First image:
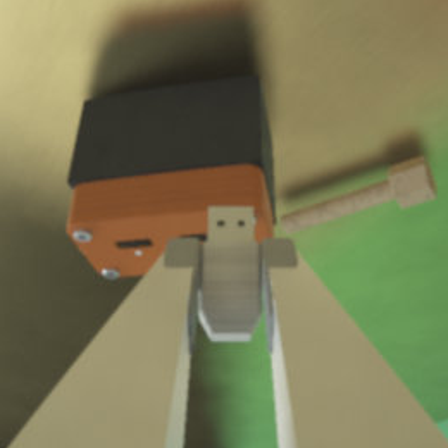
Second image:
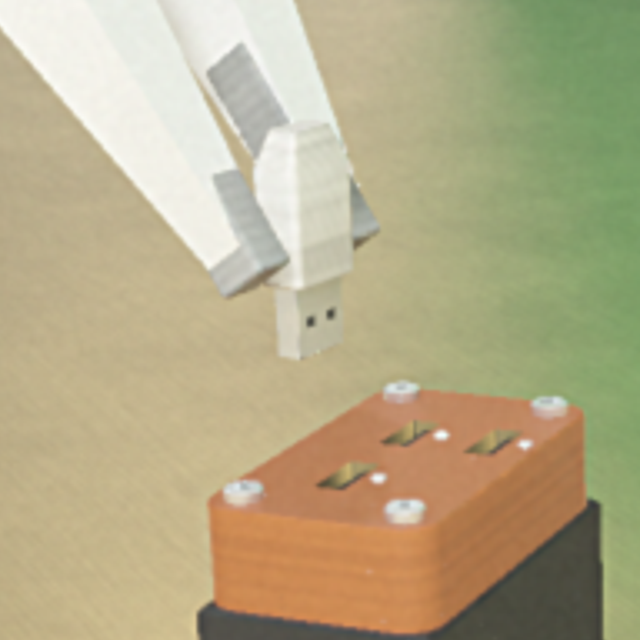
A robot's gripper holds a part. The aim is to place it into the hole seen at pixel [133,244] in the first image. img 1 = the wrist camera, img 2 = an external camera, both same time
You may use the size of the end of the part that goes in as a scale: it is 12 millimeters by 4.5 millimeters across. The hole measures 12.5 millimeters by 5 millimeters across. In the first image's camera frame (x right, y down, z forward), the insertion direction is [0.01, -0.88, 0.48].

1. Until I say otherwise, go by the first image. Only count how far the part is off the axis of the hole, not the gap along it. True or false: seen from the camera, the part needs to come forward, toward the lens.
False
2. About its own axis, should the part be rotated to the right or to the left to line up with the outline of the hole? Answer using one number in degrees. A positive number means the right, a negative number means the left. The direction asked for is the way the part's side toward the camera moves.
-10.1
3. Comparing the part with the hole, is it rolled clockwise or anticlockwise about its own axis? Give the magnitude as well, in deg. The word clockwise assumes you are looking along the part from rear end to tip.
Clockwise, 10.1 degrees
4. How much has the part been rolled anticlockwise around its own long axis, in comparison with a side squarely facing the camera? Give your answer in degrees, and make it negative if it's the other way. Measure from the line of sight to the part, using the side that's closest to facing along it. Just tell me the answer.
0.1
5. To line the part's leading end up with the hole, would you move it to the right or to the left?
Left
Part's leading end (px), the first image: [231, 210]
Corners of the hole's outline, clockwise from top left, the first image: [113, 241], [149, 238], [154, 246], [118, 249]
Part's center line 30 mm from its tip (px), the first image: [230, 312]
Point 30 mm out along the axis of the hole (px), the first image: [125, 329]
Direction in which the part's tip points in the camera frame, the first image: [0.00, -0.88, 0.48]
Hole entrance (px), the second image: [347, 475]
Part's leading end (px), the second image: [311, 350]
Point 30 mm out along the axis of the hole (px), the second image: [336, 279]
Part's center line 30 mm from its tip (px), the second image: [301, 168]
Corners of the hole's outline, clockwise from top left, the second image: [312, 486], [351, 461], [380, 464], [343, 490]
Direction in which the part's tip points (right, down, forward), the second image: [0.03, 0.94, 0.34]
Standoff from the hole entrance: 7.2 mm
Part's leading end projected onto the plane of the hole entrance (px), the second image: [314, 392]
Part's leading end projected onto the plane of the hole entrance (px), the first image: [231, 188]
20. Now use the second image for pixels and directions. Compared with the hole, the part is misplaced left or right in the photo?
Left
